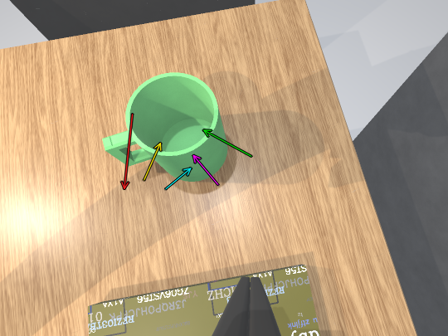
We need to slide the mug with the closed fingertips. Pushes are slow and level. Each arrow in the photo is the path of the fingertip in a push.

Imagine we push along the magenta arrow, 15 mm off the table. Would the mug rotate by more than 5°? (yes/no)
no
